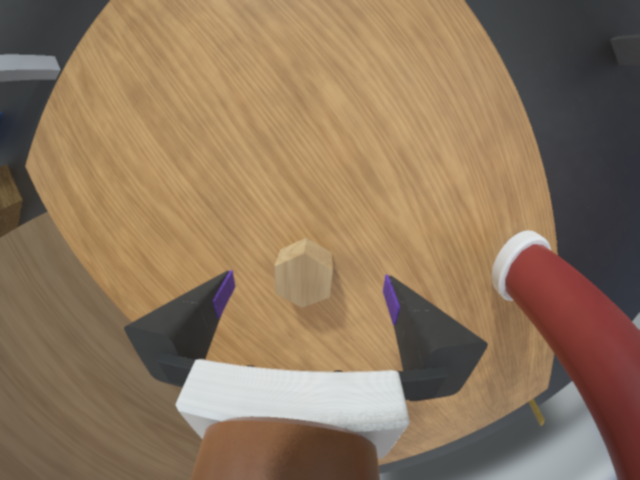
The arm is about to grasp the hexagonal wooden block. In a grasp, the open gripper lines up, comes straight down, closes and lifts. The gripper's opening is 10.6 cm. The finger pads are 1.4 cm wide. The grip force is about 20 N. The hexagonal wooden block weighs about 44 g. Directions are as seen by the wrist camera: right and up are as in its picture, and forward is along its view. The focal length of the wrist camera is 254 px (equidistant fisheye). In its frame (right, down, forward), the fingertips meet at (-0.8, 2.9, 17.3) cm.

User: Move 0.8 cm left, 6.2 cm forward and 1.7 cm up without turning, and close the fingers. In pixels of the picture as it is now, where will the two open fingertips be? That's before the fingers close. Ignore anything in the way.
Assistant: (247, 251) and (359, 254)

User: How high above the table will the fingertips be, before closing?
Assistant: 1.1 cm

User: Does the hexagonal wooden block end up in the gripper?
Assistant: Yes
